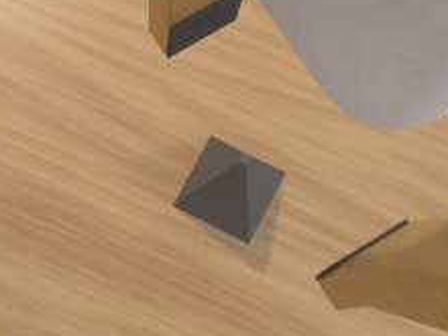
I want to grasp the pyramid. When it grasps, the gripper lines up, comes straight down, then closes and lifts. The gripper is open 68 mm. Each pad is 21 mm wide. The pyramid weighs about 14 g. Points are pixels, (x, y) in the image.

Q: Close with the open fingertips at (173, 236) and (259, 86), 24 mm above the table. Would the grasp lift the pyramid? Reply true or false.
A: true
